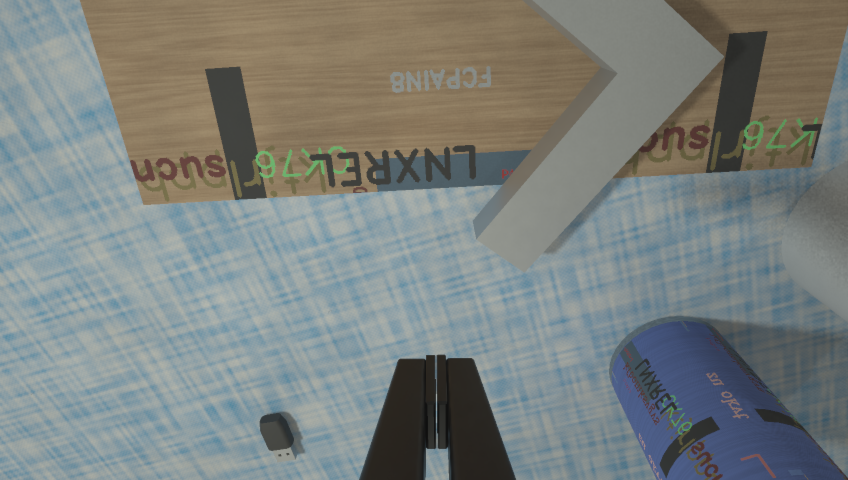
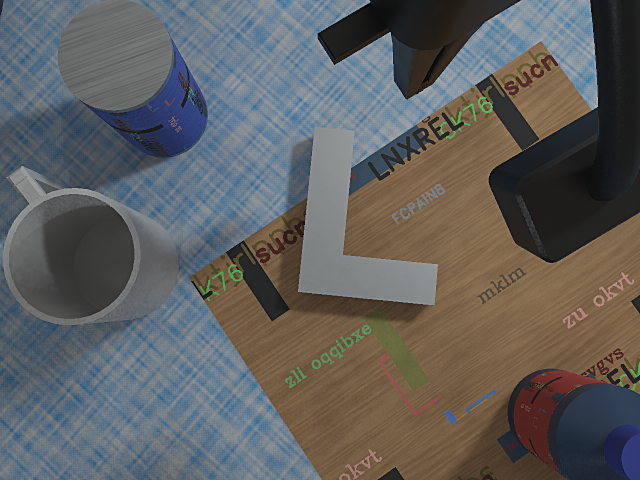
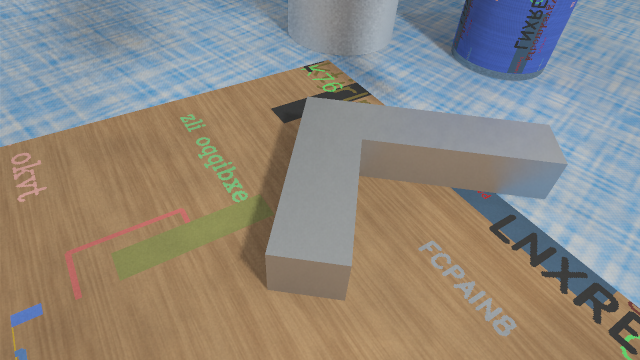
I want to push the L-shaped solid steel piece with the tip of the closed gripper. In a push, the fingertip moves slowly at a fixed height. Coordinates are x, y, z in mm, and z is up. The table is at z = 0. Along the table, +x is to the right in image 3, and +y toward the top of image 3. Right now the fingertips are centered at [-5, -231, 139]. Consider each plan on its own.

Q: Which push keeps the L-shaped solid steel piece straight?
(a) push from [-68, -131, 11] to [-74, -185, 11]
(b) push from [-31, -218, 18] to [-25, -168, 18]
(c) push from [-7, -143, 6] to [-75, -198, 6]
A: (a)

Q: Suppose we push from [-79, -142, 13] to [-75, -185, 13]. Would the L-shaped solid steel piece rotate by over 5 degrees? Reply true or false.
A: false

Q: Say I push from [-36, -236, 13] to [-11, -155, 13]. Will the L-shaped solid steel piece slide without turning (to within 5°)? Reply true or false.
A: false

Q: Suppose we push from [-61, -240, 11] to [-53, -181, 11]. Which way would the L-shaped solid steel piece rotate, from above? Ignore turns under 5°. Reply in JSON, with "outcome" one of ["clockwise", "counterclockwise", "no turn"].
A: {"outcome": "counterclockwise"}

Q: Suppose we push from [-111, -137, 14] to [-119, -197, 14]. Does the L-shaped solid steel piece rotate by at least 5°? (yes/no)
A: yes

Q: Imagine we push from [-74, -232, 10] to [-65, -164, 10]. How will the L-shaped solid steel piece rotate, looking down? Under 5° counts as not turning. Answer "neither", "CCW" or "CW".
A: CCW

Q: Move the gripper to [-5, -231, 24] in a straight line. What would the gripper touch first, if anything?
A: Nothing

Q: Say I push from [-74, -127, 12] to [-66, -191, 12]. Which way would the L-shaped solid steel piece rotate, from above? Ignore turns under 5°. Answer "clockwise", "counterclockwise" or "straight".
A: clockwise

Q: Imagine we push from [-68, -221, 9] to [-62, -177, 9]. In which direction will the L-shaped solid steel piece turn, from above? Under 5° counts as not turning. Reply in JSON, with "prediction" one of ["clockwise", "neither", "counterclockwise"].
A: {"prediction": "counterclockwise"}
